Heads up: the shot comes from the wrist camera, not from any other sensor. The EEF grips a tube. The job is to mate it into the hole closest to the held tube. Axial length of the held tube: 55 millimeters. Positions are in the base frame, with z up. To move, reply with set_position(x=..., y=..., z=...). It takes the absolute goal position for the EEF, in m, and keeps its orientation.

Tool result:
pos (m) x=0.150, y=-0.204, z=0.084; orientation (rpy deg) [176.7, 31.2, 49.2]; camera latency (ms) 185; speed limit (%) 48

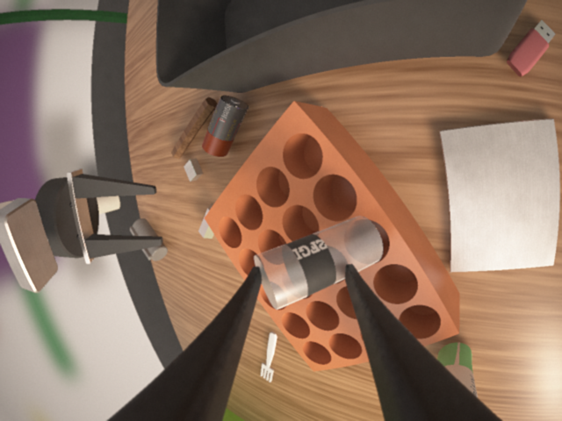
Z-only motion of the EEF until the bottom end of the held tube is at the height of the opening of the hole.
set_position(x=0.150, y=-0.204, z=0.078)
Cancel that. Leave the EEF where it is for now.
set_position(x=0.150, y=-0.204, z=0.084)
